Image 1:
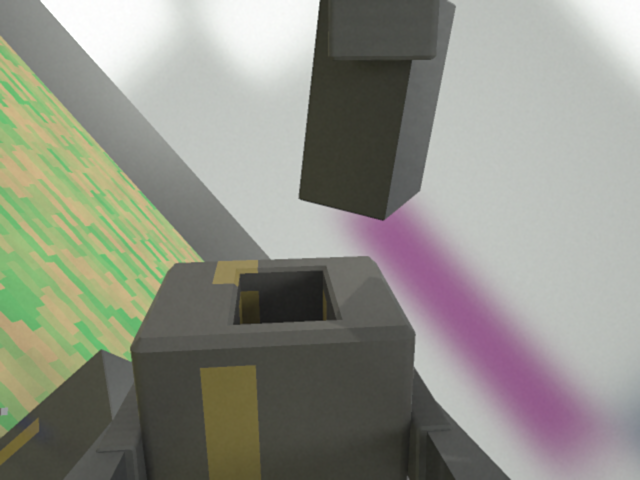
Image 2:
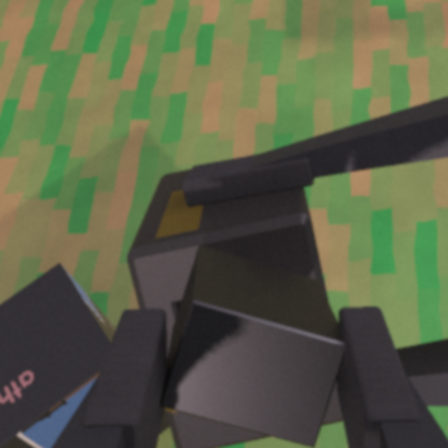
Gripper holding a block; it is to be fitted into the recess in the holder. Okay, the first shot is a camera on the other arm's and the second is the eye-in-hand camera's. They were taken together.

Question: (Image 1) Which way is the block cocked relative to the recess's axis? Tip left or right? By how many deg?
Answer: Left, 7°

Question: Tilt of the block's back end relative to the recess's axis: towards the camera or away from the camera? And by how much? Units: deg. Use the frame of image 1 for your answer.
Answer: Towards, 3°

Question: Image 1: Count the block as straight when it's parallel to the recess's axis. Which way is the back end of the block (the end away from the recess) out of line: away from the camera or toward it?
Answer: Toward it
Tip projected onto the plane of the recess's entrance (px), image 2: (247,262)
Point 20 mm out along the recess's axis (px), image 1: (280,202)
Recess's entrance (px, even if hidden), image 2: (245,332)
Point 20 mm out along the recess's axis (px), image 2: (244,376)

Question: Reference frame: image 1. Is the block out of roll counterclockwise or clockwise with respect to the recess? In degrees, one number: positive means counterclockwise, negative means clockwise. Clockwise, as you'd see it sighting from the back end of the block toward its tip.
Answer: -30

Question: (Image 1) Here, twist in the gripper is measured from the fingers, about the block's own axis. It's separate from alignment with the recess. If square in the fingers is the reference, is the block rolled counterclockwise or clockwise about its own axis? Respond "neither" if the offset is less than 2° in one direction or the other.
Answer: Clockwise
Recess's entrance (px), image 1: (283,291)
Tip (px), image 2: (246,302)
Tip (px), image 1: (363,196)
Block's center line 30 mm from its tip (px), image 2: (252,357)

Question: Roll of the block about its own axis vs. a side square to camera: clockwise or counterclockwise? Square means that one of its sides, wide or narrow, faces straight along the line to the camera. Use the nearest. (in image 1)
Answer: Clockwise
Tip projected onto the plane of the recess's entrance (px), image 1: (361,295)
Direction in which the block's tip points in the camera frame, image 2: [-0.09, -0.05, 0.99]
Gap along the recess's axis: 21.8 mm
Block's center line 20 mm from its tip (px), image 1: (379,94)
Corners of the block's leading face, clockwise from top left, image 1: (297,200), (347,176), (419,192), (384,222)

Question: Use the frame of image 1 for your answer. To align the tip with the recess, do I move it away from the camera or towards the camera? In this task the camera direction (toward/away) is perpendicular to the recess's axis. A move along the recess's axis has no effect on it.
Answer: Away

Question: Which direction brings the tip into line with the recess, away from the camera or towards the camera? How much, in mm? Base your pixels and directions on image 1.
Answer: Away, 2.4 mm

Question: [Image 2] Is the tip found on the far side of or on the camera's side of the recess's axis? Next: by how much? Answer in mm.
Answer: Camera's side, 17.1 mm

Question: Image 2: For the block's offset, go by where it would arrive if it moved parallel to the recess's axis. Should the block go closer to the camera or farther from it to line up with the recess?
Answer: Farther
